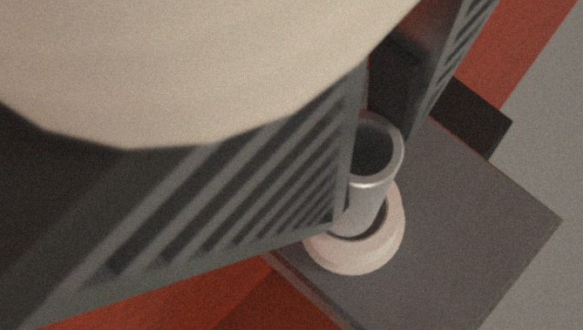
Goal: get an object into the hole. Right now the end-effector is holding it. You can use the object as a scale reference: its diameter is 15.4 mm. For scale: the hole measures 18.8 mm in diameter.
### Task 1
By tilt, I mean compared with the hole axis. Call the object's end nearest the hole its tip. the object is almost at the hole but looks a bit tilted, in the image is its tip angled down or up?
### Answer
its tip is angled up.
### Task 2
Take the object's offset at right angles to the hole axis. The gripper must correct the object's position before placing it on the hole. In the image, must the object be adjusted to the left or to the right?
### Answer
To the right
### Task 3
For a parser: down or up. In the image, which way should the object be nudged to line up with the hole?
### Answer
up
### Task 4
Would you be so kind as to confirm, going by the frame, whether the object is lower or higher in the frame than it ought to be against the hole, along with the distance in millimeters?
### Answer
Lower, 1 mm
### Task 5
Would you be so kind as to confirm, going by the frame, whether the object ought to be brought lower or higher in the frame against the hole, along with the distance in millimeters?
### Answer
Higher, 1 mm
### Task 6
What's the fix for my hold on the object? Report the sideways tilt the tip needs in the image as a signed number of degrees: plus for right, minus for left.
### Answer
3°
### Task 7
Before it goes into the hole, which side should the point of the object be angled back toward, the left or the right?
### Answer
It should be angled back toward the right.
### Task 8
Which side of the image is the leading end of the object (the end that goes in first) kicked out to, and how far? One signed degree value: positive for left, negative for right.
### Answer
3°
